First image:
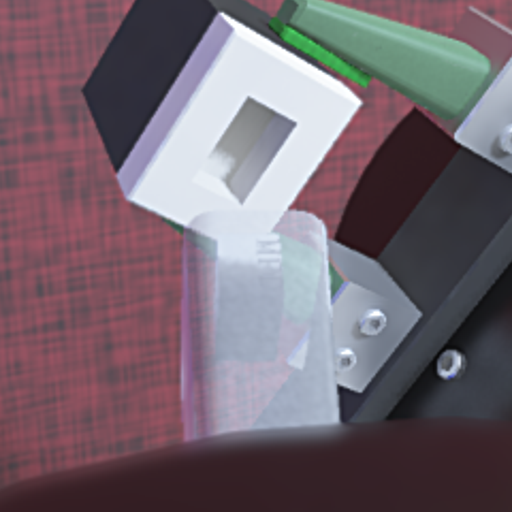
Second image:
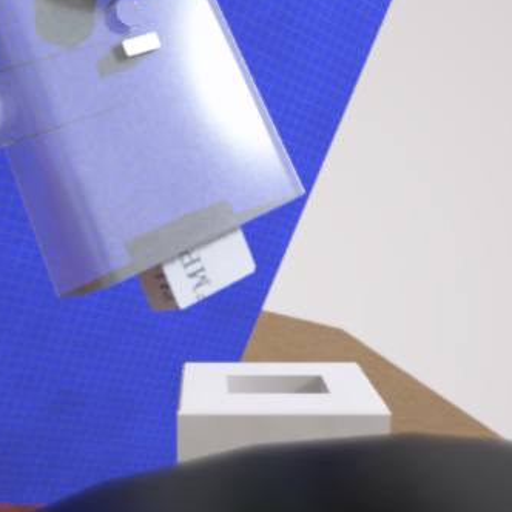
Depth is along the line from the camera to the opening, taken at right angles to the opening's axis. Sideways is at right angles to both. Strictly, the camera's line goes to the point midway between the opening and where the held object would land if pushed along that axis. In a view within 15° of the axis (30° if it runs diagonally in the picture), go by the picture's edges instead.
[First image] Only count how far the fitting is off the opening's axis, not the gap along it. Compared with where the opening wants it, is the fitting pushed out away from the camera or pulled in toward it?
Pushed out

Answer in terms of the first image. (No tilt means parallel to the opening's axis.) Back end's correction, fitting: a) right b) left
a

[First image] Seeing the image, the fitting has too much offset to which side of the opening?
The left

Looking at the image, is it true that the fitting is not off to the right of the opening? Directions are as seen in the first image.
Yes

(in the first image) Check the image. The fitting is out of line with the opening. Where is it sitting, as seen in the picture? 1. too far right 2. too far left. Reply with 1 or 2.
2

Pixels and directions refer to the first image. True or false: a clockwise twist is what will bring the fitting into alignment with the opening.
True

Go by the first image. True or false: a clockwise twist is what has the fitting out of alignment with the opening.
False

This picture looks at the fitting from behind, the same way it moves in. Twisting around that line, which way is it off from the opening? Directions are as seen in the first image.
Counterclockwise.

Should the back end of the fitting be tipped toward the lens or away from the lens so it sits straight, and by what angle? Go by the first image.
Toward the lens, 10°

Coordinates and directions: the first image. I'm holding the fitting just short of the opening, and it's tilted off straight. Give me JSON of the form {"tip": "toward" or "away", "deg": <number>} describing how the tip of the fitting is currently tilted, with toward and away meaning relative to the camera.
{"tip": "toward", "deg": 10}

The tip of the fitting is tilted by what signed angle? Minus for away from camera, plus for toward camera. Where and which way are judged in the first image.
+10°
